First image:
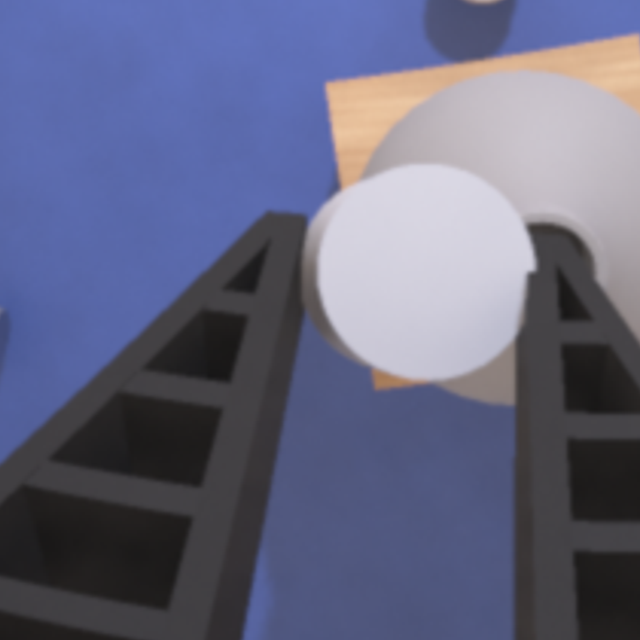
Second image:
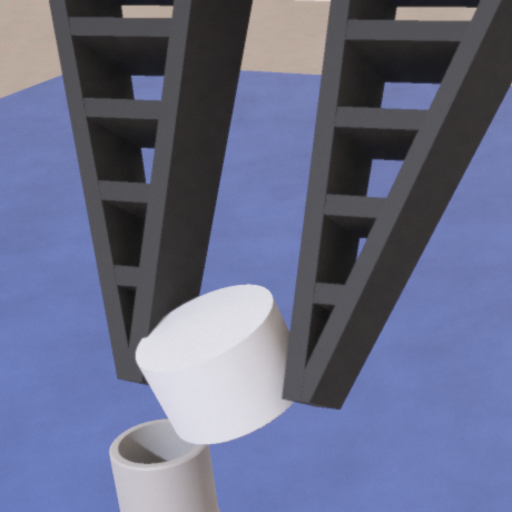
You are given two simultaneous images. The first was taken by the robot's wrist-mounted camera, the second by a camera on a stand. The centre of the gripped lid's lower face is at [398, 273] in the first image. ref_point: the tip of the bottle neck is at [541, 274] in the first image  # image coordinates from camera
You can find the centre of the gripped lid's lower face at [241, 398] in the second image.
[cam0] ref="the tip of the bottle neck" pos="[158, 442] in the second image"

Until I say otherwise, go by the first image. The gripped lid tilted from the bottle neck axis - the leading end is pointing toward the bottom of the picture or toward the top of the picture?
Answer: down
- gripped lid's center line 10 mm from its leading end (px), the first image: [419, 272]
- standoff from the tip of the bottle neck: 11 mm
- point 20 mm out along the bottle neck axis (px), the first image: [555, 299]

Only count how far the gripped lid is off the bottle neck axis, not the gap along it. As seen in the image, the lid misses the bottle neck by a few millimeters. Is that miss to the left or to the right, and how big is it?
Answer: To the left, 17 mm

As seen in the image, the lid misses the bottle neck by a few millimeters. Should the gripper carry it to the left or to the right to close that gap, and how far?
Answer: To the right, 17 mm

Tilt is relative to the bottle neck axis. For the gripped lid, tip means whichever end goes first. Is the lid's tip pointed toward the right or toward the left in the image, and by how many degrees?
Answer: Toward the left, 15°
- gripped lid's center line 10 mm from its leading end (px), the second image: [215, 348]
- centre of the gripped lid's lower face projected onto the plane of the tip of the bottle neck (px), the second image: [249, 456]
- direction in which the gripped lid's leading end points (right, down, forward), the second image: [0.35, 0.81, 0.47]
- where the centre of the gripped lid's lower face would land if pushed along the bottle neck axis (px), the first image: [401, 261]
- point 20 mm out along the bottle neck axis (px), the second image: [140, 336]

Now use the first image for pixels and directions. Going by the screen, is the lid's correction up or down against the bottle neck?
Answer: The correction is down on the screen.
